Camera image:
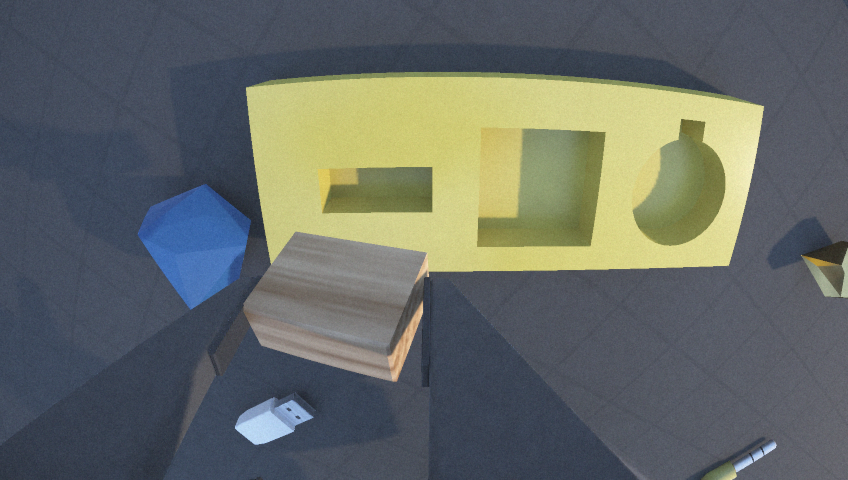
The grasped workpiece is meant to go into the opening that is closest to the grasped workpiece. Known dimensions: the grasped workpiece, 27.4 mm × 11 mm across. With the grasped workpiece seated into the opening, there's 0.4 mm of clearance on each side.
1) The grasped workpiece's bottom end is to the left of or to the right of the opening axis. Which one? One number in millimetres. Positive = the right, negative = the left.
2.2
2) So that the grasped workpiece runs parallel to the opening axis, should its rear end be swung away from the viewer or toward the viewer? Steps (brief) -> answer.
If it were straight, the grasped workpiece would be seen about 30° from end-on
It's seen about 50° from end-on
Its rear end leans 50 - 30 = 20° away from the viewer, so its leading end points toward the viewer
=> Toward
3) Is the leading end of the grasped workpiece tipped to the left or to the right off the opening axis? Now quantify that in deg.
Right, 9°
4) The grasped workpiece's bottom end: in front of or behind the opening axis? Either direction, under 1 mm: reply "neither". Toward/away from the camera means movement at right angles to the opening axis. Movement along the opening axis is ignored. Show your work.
Leading end at (362, 260), opening at (375, 190)
Gap along the axis ≈ 26.5 mm
Pushed straight in, it lands at (377, 210)
Its miss has a component of 18.3 px away from the viewer
Scale that way ≈ 3.73 px/mm
Offset = 18.3 / 3.73 = 4.9 mm
=> Behind
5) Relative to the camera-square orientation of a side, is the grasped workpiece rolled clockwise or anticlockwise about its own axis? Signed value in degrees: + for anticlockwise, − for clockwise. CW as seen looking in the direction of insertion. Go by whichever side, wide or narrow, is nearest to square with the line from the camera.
29
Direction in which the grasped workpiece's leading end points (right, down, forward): [0.28, -0.64, 0.72]
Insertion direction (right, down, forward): [0.02, -0.43, 0.90]
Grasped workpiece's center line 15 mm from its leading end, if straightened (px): (350, 303)
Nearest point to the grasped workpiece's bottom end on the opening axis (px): (358, 236)
